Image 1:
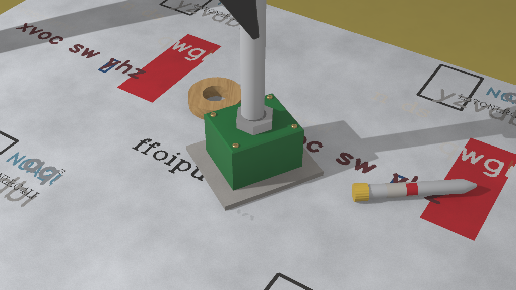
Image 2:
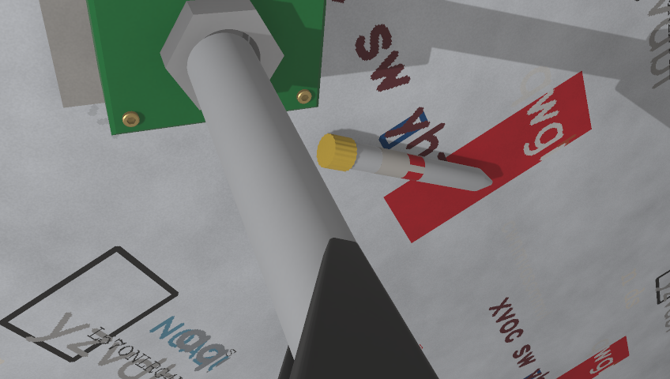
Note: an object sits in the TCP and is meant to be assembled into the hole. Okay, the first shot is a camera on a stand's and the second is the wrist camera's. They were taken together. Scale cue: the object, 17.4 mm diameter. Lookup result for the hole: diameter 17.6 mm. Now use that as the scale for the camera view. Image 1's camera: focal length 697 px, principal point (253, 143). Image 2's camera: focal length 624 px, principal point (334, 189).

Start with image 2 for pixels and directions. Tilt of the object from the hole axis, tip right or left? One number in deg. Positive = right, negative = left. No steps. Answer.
1
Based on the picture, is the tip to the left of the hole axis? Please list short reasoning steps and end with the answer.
Tip at (222, 64), hole at (226, 61)
Gap along the axis ≈ 1.8 mm
Pushed straight in, it lands at (220, 61)
Its miss has a component of 5.4 px left
Scale that way ≈ 3.98 px/mm
Offset = 5.4 / 3.98 = 1.4 mm
=> yes
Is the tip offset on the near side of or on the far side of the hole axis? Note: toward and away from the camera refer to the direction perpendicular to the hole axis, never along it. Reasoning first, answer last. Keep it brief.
Image 2: tip at (222, 64), hole at (226, 61)
Image 1: tip at (252, 112), hole at (254, 114)
Let g be the gap along the axis, d the offset away from image 2's camera, and s the offset to the right in image 2
s ≈ -1.4 mm
In image 2 it looks 0.1 mm out along the axis: 0.51 g + 0.86 d + 0.01 s = 0.1
In image 1 it looks 1.1 mm out along the axis: 0.78 g - 0.42 d + 0.47 s = 1.1
Solving: g = 1.8 mm, d = -0.9 mm
=> near side
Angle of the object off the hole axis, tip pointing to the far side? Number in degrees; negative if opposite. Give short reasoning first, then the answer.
If it were straight, the object would be seen about 31° from end-on
It's seen about 33° from end-on
Its tail end leans 33 - 31 = 2° to the far side, so its tip points to the near side
=> -2
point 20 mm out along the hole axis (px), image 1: (254, 92)
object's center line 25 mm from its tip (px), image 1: (252, 86)
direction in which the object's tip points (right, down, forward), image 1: [0.00, 0.73, 0.69]
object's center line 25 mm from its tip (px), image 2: (247, 121)
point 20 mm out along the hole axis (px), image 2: (247, 102)
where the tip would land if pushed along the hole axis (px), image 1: (252, 114)
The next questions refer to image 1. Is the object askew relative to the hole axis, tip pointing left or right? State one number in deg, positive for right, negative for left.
0
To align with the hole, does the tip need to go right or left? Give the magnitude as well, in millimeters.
1.6 mm right
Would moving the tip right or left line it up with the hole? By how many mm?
1.6 mm right
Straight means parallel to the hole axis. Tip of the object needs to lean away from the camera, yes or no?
No
